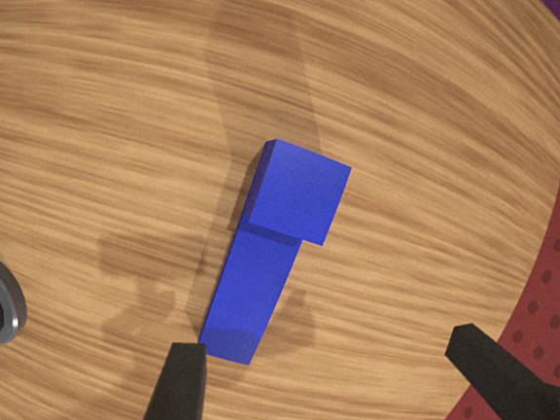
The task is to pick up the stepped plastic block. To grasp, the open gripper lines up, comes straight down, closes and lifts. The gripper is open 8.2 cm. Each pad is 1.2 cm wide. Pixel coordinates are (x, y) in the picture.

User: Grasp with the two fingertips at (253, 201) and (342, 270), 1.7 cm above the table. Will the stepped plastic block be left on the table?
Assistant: Yes.
